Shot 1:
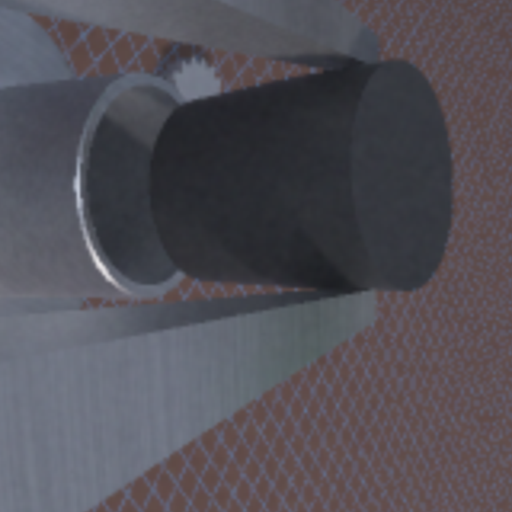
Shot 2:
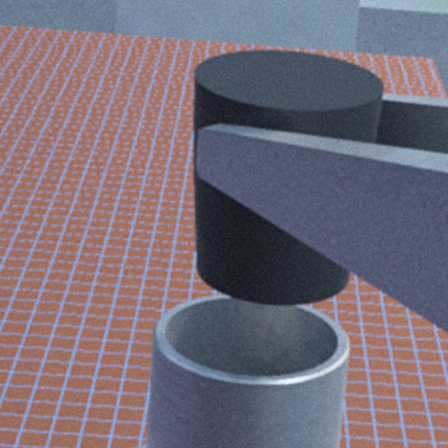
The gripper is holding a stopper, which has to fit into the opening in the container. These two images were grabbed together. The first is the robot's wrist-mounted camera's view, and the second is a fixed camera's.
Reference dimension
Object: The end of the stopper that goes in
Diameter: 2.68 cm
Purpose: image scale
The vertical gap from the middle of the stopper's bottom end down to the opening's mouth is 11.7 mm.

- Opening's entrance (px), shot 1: x=149, y=184
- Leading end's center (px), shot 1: x=204, y=190
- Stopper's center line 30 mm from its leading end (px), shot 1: x=393, y=175
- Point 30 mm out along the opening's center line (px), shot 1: x=324, y=176
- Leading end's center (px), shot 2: x=273, y=270
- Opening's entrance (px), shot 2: x=251, y=334
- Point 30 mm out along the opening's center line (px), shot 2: x=266, y=158
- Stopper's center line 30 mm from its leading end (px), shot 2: x=288, y=90
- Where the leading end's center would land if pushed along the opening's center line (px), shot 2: x=267, y=337
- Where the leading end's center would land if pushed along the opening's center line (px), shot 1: x=140, y=193
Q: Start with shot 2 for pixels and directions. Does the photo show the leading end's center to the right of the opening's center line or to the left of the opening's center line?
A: Right
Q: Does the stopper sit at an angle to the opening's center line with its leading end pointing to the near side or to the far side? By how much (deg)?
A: Far side, 2 degrees
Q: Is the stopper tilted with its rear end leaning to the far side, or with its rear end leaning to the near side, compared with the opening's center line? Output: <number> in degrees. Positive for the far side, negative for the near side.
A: -2
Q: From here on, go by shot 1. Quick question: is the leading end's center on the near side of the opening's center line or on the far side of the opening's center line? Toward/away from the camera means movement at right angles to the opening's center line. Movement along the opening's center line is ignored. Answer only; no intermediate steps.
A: Near side
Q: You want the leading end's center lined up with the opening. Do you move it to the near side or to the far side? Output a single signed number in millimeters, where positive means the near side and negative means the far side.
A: -2
